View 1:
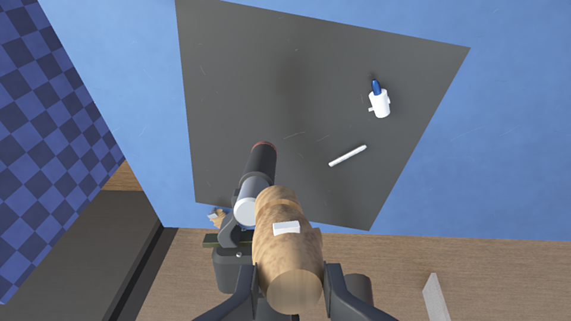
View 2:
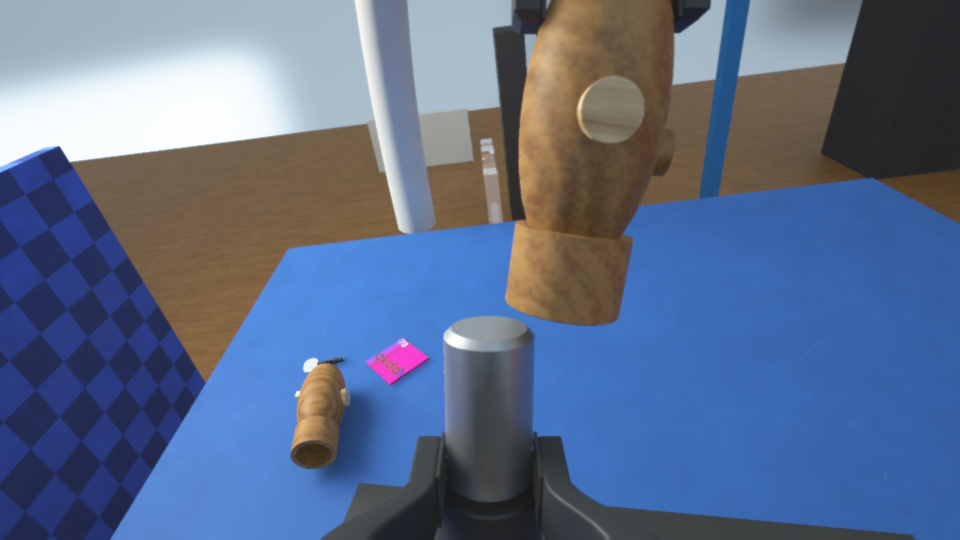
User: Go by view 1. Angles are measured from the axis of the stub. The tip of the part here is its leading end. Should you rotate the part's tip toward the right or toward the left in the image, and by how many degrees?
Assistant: Toward the right, 7.1°
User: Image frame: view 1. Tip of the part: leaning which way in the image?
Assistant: Left
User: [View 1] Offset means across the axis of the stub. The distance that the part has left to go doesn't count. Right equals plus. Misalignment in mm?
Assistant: 18.3 mm
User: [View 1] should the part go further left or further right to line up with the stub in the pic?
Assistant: further left
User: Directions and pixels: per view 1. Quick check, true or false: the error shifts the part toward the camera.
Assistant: True
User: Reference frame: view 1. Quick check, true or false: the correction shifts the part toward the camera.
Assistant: False
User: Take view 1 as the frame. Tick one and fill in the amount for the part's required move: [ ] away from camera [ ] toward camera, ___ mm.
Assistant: Away from camera, 11.5 mm
